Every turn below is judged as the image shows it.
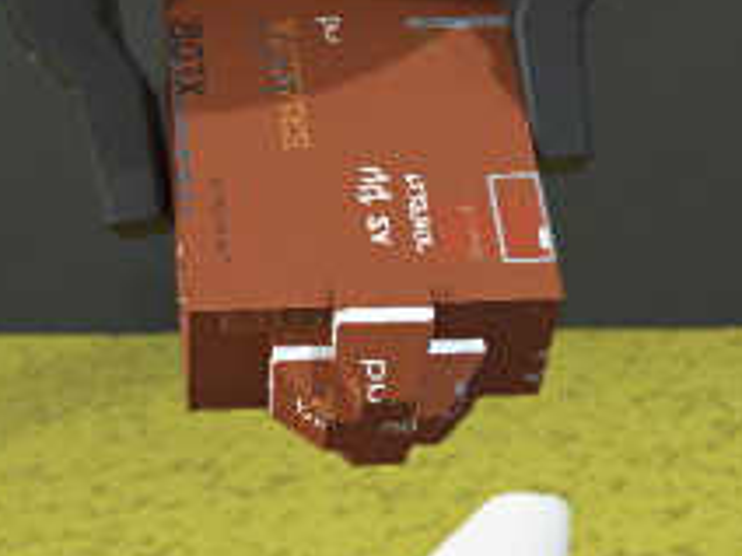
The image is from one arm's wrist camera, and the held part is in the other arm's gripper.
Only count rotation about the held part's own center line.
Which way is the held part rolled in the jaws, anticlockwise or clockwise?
Clockwise

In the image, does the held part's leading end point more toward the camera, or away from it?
Toward

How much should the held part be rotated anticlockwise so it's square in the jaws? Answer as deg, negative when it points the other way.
10
